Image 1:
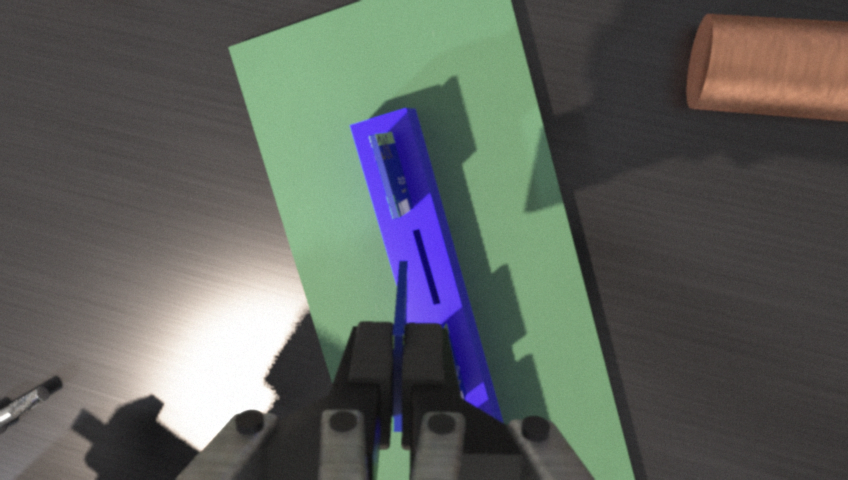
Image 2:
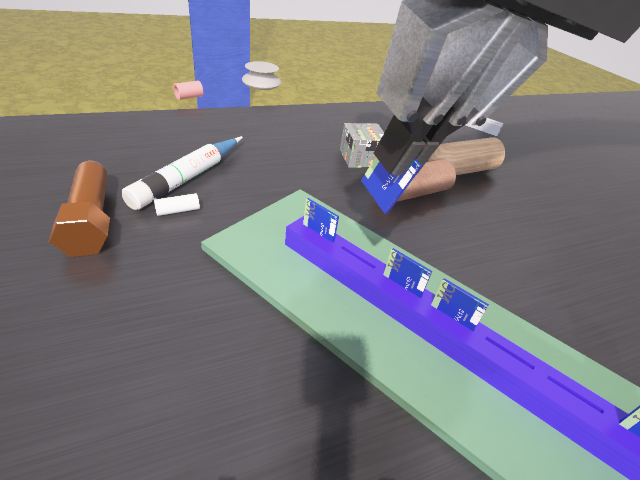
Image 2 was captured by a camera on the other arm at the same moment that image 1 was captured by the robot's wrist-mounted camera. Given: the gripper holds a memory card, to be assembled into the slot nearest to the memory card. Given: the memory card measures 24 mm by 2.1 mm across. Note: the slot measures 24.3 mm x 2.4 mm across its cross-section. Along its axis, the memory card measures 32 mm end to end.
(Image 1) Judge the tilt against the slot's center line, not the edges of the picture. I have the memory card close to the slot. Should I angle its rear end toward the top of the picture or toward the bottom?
Top

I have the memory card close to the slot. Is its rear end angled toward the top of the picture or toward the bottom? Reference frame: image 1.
Bottom

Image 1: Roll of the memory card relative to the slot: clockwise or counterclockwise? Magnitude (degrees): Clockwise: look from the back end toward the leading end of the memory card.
Clockwise, 19 degrees

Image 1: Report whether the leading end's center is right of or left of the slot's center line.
Right

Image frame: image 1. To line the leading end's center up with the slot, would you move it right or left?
Left

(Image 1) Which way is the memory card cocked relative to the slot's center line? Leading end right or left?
Left

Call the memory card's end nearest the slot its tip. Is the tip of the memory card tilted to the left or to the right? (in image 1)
The tip is tilted to the left.

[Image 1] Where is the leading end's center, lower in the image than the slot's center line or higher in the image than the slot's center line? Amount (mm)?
Higher, 0.6 mm
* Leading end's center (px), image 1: [402, 303]
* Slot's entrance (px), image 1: [426, 267]
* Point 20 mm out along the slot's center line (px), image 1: [414, 283]
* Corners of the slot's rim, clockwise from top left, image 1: [412, 230], [419, 228], [440, 303], [433, 305]
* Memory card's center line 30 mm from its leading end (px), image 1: [398, 379]
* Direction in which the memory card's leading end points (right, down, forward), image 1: [0.02, -0.41, 0.91]
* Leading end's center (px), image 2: [373, 196]
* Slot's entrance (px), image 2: [358, 257]
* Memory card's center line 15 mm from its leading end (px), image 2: [388, 175]
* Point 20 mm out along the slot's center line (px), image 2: [364, 230]
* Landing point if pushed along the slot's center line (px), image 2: [359, 255]
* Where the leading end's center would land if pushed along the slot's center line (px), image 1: [431, 265]

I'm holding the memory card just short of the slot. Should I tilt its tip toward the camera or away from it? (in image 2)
Toward the camera.
